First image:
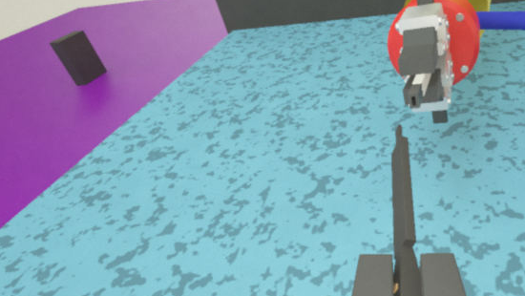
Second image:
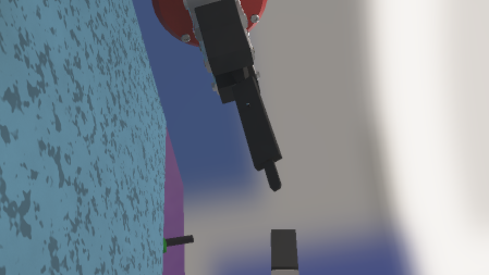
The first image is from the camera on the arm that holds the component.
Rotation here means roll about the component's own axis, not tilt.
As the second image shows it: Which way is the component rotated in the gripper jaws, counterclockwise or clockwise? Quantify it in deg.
counterclockwise, 20°
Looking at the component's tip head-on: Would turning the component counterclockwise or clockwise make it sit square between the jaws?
clockwise
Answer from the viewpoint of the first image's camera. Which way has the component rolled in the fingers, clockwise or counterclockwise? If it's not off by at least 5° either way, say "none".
clockwise
